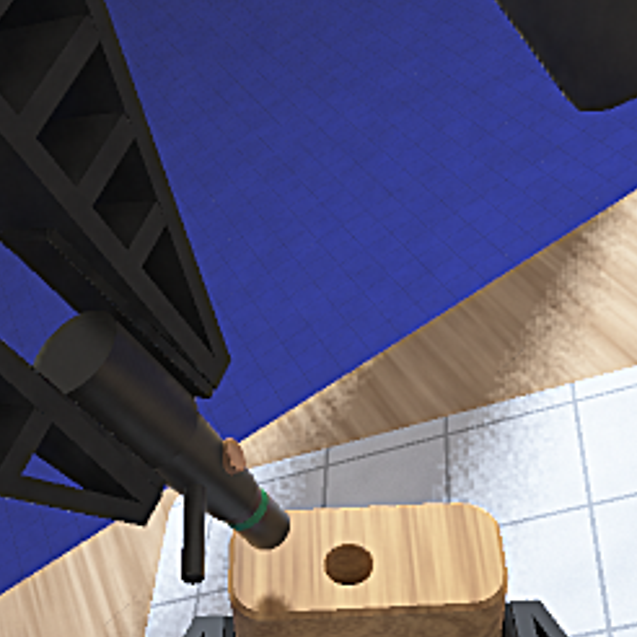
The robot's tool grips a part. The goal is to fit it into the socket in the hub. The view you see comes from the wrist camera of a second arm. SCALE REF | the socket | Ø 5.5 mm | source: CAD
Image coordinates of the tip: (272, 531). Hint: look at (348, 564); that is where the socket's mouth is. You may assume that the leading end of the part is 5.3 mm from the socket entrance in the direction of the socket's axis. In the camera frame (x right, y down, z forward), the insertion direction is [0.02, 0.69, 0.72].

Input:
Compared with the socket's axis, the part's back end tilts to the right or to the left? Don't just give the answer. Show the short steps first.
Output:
Tip at (272, 531)
30 mm back along its center line: (99, 376)
If it were straight, that would be at (249, 328)
The difference has a component of 154.8 px to the left
At about 11.13 px/mm, that's 154.8 / 11.13 = 13.9 mm
Its back end leans asin(13.9 / 30) = 28° that way, so its tip points to the right
Answer: Left
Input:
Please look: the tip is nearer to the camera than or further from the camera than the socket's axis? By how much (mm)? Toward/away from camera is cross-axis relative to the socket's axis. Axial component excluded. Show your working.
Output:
Tip at (272, 531), socket at (348, 564)
Gap along the axis ≈ 5.3 mm
Pushed straight in, it lands at (275, 560)
Its miss has a component of 10.1 px further from the camera
Scale that way ≈ 7.31 px/mm
Offset = 10.1 / 7.31 = 1.4 mm
Answer: 1.4 mm further
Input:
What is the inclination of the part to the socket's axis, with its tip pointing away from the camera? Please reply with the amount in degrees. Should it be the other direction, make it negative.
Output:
3
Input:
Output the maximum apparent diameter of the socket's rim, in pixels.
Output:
49
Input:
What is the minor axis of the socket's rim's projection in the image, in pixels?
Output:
40
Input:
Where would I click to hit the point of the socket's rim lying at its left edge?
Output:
(324, 566)
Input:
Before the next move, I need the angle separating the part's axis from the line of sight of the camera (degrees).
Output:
45
